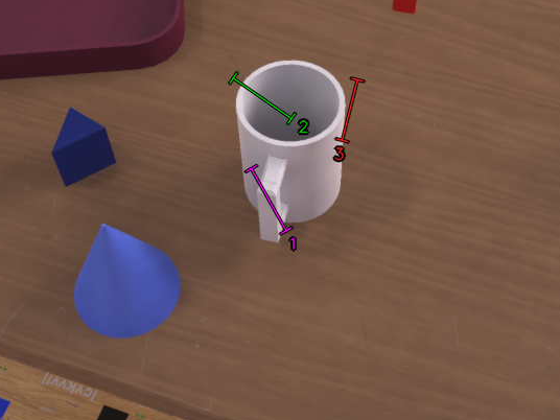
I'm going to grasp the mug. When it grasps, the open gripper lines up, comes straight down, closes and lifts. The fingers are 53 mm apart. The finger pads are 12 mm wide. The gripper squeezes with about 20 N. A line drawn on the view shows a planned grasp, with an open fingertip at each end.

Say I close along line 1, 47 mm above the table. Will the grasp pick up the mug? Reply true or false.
false
